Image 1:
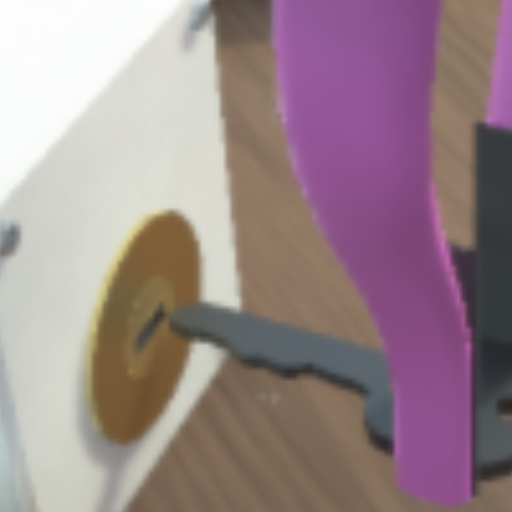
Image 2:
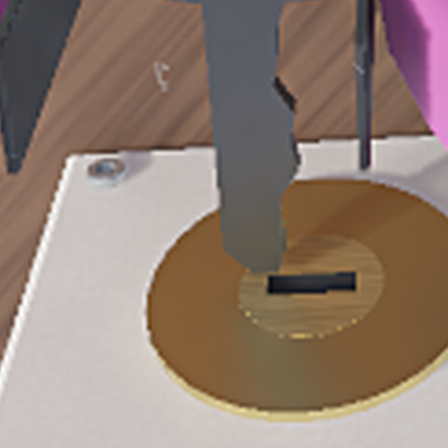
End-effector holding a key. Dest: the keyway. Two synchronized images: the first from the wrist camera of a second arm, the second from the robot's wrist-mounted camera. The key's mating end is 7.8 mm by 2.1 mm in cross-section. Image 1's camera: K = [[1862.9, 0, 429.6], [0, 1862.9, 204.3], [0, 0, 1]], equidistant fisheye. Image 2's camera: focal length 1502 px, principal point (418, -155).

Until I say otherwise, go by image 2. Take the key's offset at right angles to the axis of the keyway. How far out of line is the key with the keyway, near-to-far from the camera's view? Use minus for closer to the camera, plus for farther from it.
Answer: +2 mm

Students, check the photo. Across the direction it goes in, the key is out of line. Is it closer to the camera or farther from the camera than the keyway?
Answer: Farther

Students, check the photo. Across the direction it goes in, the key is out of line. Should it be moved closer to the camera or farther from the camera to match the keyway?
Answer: Closer

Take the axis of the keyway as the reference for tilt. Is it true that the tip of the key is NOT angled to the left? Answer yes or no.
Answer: no

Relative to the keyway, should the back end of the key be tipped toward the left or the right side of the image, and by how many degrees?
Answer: Toward the left side, 3.0 degrees

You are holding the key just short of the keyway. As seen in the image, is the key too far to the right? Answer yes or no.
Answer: No
